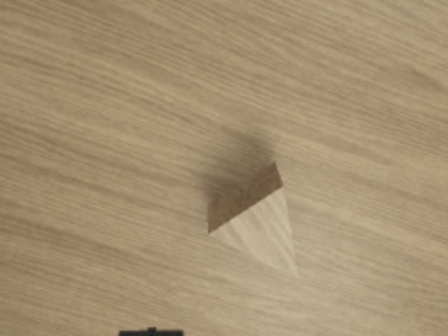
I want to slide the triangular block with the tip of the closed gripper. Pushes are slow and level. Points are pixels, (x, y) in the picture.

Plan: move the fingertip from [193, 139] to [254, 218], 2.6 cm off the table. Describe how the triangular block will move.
It slides along with almost no turn.
